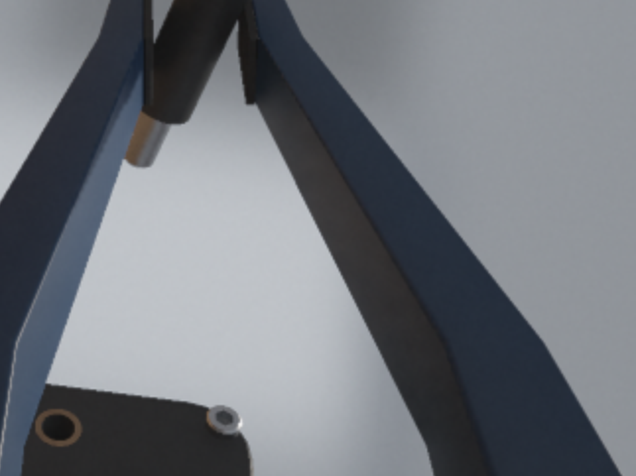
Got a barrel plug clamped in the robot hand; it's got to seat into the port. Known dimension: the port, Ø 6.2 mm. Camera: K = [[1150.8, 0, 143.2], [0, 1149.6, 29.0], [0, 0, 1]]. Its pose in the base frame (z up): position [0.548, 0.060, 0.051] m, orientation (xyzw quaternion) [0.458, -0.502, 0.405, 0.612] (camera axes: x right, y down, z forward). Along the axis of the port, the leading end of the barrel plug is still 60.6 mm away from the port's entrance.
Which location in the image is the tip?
(135, 160)
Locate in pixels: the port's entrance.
(58, 427)
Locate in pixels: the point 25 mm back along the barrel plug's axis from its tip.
(196, 28)
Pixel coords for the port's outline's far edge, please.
(61, 414)
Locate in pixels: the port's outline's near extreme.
(55, 440)
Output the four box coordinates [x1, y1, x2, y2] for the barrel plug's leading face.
[124, 152, 147, 168]
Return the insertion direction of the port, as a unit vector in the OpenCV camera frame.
[-0.17, 0.86, 0.48]
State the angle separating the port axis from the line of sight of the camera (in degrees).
42°
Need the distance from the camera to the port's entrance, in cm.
22.0 cm
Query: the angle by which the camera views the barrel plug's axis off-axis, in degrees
57°
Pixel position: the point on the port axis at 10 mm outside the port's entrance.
(66, 387)
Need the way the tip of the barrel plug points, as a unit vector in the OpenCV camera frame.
[-0.36, 0.81, 0.46]
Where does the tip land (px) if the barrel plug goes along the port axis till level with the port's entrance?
(79, 431)
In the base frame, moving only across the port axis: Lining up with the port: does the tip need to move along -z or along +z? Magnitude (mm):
-z, 4 mm
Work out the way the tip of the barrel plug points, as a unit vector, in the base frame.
[-0.95, -0.25, -0.19]
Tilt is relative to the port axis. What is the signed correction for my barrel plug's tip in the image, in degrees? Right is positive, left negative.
11°
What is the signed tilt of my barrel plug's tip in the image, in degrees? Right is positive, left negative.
-11°
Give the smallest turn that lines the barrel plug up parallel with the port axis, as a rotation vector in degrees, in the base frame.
[-3, 11, 0]
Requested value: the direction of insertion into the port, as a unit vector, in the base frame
[-0.97, -0.25, 0.00]
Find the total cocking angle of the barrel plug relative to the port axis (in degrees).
11°
